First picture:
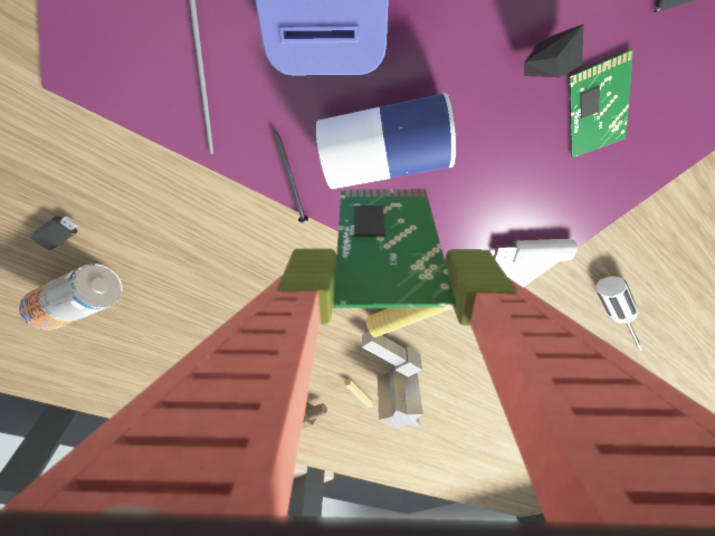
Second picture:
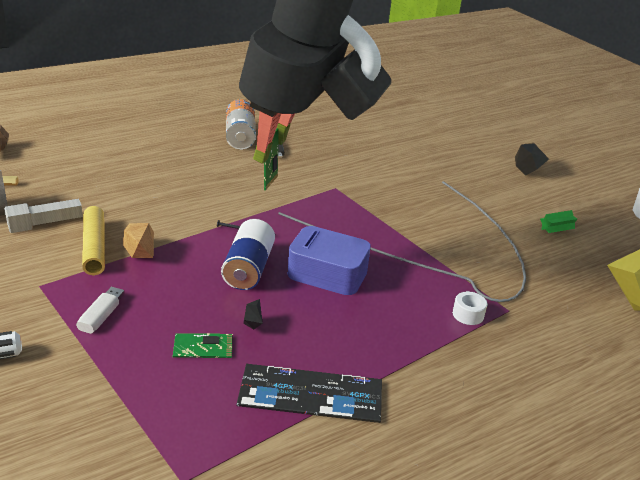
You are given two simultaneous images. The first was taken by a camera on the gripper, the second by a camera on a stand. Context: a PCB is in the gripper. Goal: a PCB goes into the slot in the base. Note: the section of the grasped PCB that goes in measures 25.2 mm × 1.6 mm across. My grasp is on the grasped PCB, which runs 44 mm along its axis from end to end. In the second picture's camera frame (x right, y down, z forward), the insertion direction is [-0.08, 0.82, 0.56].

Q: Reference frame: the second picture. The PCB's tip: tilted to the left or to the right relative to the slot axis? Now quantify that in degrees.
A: 2° right

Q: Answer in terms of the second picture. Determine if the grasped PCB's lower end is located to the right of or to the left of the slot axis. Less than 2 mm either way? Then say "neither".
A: left

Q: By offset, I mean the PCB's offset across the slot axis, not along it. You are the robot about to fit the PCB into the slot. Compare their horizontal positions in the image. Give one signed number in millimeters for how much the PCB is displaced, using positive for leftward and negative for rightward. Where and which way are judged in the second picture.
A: +36.5 mm

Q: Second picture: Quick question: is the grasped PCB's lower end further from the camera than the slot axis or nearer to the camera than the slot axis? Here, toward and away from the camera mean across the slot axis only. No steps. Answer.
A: nearer

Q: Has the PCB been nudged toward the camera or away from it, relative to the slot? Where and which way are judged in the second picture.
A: Toward it
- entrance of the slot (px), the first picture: (318, 34)
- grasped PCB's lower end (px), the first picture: (383, 191)
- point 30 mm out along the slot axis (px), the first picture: (309, 51)
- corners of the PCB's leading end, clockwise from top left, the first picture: (340, 189), (425, 188), (424, 193), (341, 193)
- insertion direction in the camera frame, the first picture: [0.01, -0.69, 0.73]
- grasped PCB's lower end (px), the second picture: (271, 183)
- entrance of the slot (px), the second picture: (311, 238)
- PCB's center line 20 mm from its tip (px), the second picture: (271, 161)
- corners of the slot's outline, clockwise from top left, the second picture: (315, 230), (317, 231), (307, 246), (304, 245)
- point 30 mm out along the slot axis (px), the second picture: (313, 209)
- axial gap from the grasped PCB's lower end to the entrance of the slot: 58.1 mm
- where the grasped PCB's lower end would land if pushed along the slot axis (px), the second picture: (268, 242)
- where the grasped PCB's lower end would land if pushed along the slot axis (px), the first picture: (377, 121)

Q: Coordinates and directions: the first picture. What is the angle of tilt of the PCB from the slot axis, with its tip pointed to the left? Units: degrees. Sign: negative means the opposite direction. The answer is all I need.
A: 1
